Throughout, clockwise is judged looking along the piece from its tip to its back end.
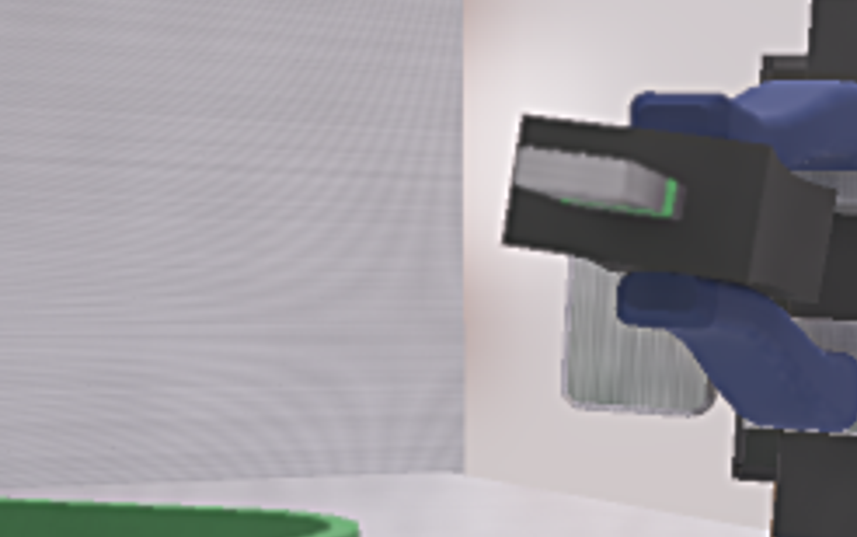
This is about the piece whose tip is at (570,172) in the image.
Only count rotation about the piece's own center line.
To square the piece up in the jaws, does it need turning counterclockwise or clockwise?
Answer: counterclockwise
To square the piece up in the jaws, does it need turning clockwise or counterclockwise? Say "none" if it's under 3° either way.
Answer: counterclockwise
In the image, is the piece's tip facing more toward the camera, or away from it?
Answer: toward
